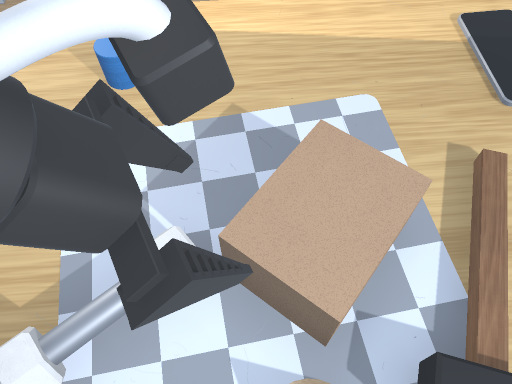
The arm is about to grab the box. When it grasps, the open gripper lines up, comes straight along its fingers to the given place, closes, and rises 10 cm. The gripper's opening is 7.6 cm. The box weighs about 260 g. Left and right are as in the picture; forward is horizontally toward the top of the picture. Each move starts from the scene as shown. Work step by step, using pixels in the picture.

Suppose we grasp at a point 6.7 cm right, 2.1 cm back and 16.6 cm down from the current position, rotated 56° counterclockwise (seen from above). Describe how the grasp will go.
Open fingertips: (263, 319) and (349, 330)
Their height above the table: -3.0 cm
Way in: a finger hits the table at (360, 357).
Answer: A finger hits the table on the way in.

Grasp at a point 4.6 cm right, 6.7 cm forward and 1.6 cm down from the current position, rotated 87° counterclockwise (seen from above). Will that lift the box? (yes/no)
Open fingertips: (236, 159) and (334, 123)
Their height above the table: 11.9 cm
Way in: clear.
Between the pads: nothing. They close 5.1 cm short of it.
Answer: no
